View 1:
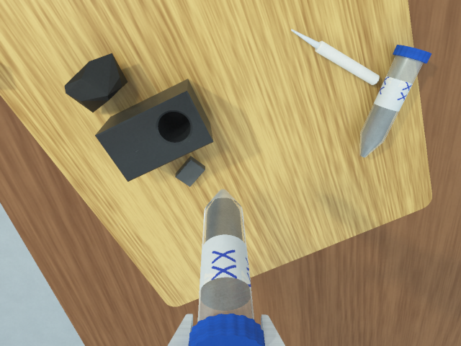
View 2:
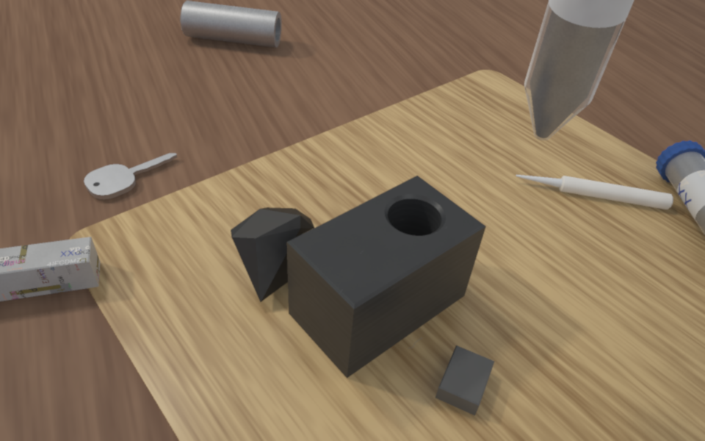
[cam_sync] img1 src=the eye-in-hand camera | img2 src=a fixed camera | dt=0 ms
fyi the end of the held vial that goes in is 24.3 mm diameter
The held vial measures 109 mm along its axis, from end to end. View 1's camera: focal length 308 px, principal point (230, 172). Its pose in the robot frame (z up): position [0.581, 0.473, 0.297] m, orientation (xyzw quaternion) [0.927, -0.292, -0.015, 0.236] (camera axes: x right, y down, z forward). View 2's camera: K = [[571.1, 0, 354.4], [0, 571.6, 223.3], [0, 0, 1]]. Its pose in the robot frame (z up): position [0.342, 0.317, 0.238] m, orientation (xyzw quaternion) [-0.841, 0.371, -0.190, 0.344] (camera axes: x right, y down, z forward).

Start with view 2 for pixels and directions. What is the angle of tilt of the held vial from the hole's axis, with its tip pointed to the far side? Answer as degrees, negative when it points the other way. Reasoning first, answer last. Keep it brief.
If it were straight, the held vial would be seen about 58° from end-on
It's seen about 51° from end-on
Its tail end leans 58 - 51 = 7° to the near side, so its tip points to the far side
Final answer: 7
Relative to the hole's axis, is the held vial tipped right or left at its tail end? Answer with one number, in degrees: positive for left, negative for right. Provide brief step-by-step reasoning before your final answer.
Tip at (542, 135)
50 mm back along its center line: (584, 17)
If it were straight, that would be at (586, 9)
The difference has a component of 1.5 px left
At about 3.2 px/mm, that's 1.5 / 3.2 = 0.5 mm
Its tail end leans asin(0.5 / 50) = 1° that way, so its tip points right
Final answer: 1
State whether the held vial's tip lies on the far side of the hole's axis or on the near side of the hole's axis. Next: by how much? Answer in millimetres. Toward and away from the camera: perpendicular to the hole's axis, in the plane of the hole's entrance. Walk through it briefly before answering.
View 2: tip at (542, 135), hole at (415, 214)
View 1: tip at (223, 192), hole at (174, 128)
Let g be the gap along the axis, d the offset away from view 2's camera, and s the offset to the right in view 2
s ≈ 43.4 mm
In view 2 it looks 39.1 mm out along the axis: 0.74 g + 0.66 d - 0.07 s = 39.1
In view 1 it looks 37.2 mm out along the axis: 0.32 g - 0.89 d + 0.32 s = 37.2
Solving: g = 60.8 mm, d = -4.3 mm
Final answer: 4.3 mm to the near side
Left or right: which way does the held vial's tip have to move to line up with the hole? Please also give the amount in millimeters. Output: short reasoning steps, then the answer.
Tip at (542, 135), hole at (415, 214)
Gap along the axis ≈ 60.5 mm
Pushed straight in, it lands at (503, 243)
Its miss has a component of 93.5 px right
Scale that way ≈ 2.15 px/mm
Offset = 93.5 / 2.15 = 43.5 mm
Final answer: 43.5 mm left
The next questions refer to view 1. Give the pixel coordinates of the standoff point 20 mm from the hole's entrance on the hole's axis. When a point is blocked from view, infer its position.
(172, 136)
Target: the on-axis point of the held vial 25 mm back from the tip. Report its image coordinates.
(223, 216)
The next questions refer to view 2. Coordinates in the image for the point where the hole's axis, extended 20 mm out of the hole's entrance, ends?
(421, 182)
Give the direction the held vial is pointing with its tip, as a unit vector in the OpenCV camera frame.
[-0.02, 0.64, 0.77]
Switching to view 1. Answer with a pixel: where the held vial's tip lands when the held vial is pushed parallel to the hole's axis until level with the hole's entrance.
(216, 157)
